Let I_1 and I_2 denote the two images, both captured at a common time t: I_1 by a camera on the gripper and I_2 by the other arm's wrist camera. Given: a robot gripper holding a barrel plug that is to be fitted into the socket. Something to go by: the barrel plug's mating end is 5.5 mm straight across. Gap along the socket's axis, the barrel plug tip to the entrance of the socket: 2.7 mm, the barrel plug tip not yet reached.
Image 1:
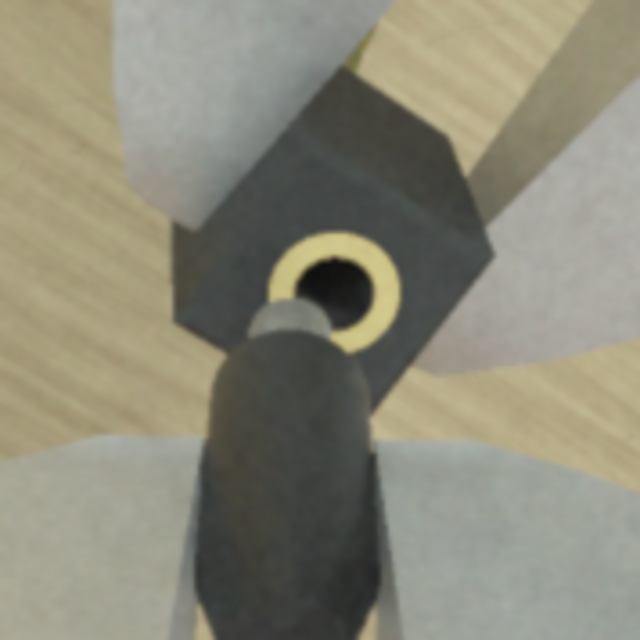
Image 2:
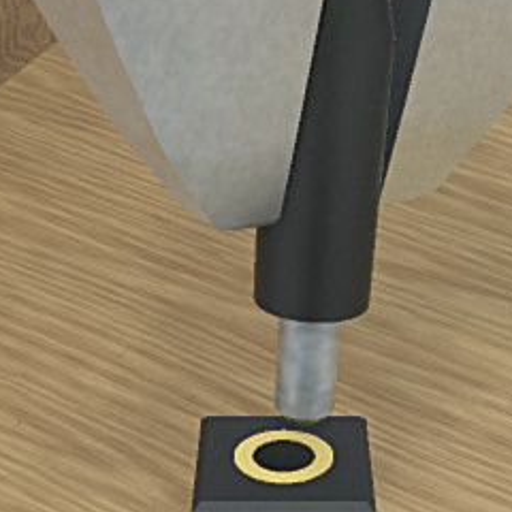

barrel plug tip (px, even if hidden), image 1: (290, 330)
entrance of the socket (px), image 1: (334, 294)
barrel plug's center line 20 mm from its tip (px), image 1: (288, 469)
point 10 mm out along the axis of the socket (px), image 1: (346, 355)
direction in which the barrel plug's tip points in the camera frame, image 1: [0.00, -0.47, 0.88]
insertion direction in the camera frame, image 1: [-0.07, -0.46, 0.88]
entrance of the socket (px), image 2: (283, 456)
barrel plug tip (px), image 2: (303, 413)
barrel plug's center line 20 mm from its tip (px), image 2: (318, 195)
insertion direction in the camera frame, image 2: [0.00, 0.81, 0.59]
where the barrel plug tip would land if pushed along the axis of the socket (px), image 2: (303, 439)
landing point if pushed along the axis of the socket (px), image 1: (288, 313)

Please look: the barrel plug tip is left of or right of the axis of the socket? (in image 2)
right

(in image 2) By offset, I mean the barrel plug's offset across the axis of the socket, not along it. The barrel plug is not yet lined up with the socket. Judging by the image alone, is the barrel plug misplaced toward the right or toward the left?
Toward the right

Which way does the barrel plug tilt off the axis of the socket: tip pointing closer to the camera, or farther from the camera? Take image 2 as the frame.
closer

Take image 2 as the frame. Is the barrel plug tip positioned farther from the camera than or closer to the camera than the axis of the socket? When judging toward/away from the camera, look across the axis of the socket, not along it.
farther

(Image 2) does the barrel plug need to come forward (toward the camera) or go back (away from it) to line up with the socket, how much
forward, 2.9 mm

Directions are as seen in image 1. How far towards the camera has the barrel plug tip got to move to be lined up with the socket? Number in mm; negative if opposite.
0.9
